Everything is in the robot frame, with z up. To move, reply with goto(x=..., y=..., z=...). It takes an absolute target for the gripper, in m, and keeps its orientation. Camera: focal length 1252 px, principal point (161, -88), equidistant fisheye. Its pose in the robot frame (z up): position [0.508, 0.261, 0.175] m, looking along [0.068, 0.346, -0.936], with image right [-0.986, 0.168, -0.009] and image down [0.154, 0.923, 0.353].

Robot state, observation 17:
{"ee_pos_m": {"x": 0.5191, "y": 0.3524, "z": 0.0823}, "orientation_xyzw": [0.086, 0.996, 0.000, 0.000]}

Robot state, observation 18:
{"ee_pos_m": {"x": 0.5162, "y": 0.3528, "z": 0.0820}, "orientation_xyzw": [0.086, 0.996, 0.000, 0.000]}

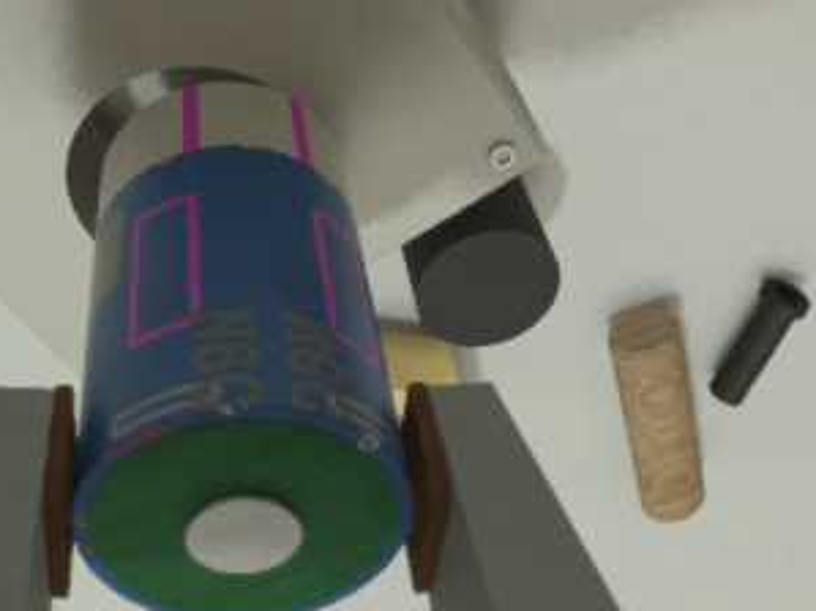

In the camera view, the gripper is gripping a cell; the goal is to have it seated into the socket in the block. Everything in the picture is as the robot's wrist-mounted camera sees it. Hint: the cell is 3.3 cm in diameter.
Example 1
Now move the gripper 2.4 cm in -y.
goto(x=0.5162, y=0.3288, z=0.0820)
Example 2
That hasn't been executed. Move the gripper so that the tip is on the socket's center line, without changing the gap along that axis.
goto(x=0.5201, y=0.3517, z=0.0820)
